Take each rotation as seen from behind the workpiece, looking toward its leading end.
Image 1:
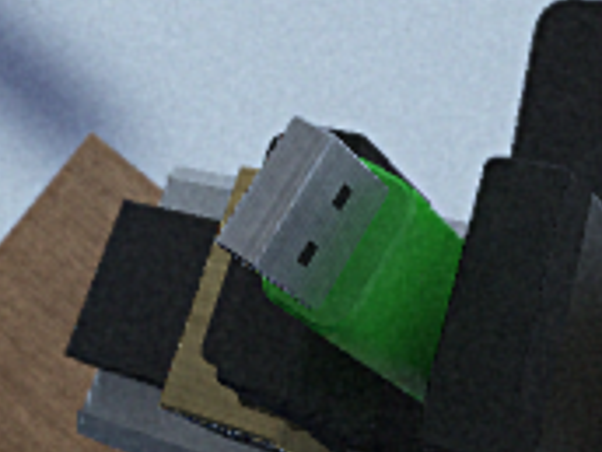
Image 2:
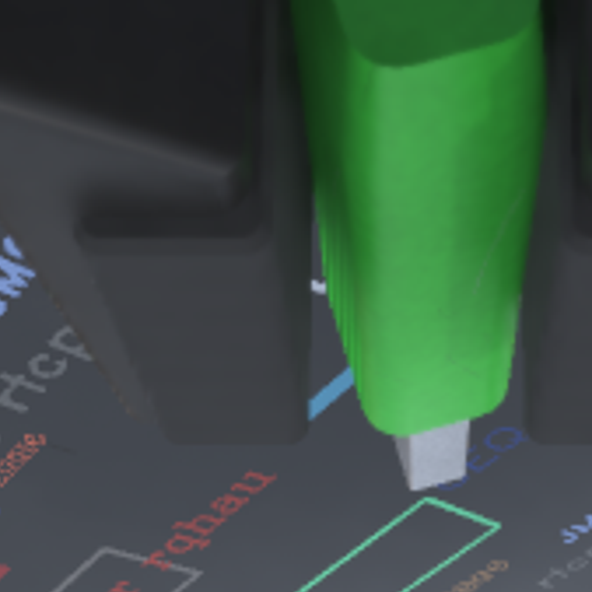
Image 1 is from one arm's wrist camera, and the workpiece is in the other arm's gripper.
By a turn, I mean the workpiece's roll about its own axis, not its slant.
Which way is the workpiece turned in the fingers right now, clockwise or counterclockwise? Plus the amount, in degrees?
16.5° counterclockwise
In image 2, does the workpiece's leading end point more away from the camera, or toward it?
away
